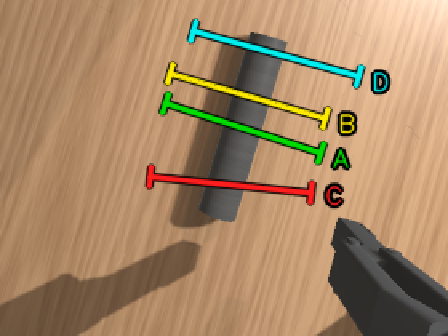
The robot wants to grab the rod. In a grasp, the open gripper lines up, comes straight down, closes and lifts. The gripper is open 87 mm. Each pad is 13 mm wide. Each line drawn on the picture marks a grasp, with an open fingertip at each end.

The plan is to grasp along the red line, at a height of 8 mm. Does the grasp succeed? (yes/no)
yes
